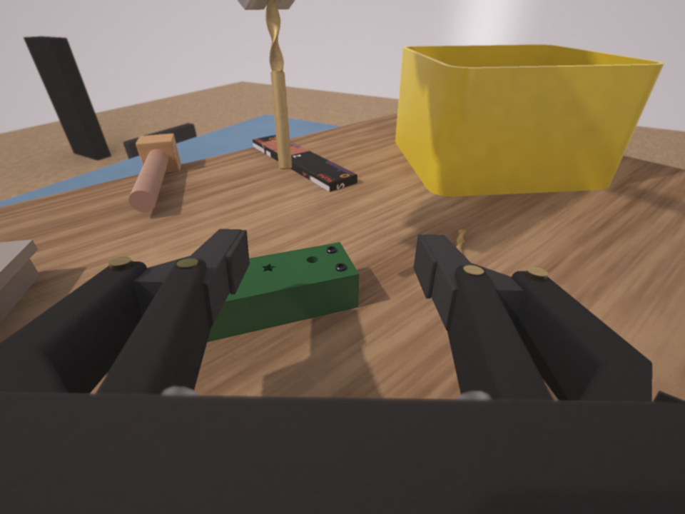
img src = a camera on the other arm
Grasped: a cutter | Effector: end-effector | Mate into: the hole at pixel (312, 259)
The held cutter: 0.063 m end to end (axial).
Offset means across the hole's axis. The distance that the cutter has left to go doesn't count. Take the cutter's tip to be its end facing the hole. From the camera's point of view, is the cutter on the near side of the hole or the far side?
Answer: The near side.

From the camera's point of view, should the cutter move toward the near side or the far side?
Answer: Toward the far side.

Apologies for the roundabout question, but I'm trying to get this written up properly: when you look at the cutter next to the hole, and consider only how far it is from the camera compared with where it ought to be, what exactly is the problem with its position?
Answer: It's too close to the camera

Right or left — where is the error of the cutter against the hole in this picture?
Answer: Left

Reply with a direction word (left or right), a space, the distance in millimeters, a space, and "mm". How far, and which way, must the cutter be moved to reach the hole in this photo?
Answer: right 6.9 mm

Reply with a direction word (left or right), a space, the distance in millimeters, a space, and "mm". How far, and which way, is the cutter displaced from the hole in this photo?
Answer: left 6.9 mm

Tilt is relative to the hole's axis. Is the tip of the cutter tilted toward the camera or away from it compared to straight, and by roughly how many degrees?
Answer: Toward the camera, 14°
